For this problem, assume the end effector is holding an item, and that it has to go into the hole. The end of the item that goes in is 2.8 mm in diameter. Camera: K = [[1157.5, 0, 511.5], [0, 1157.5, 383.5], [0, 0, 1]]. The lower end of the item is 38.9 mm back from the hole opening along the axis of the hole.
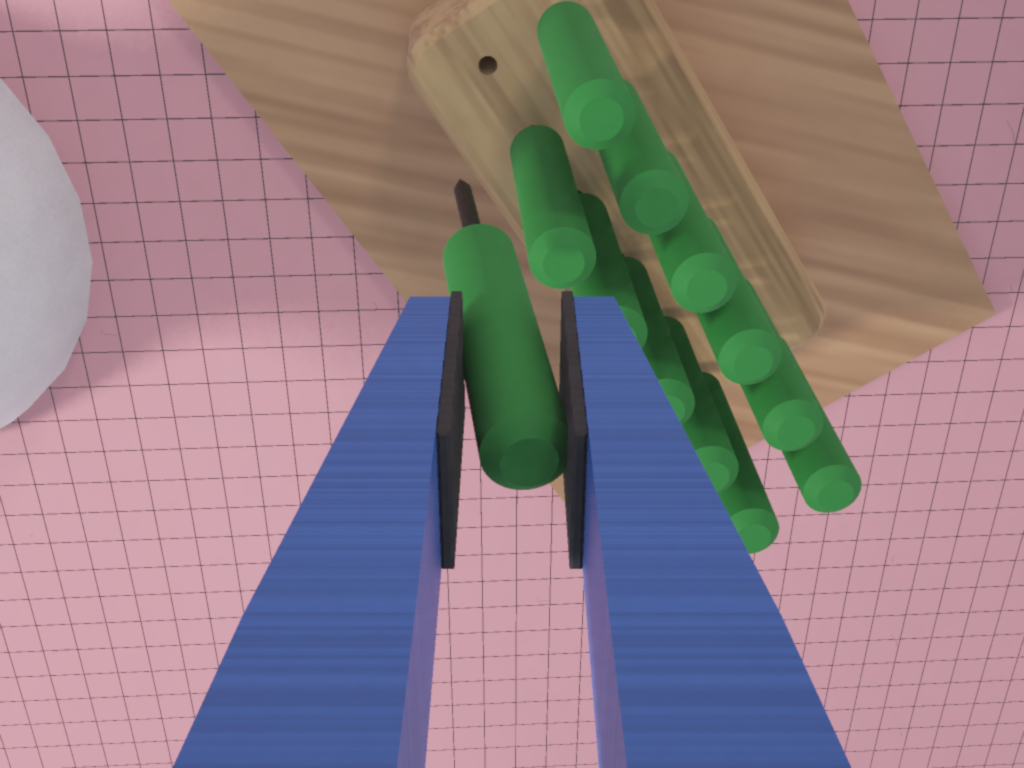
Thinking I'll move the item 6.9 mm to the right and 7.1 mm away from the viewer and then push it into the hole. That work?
Not yet. That move goes the wrong way. Swing the item's rear end 3.9 deg to the left, pivoting on its tip. Move the item 6.9 mm to the right and 7.1 mm toward the viewer. Then guide it straight in.

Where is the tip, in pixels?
[460, 180]

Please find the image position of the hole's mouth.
[487, 65]

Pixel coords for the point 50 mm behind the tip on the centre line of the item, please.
[497, 333]

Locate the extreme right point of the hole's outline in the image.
[497, 64]

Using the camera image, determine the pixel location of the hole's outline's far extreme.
[488, 74]

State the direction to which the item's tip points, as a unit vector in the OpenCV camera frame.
[-0.13, -0.53, 0.84]

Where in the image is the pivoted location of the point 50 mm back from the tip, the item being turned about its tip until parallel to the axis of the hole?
[469, 325]

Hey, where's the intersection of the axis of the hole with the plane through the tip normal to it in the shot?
[498, 133]

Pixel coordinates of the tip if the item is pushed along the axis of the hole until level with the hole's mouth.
[455, 106]
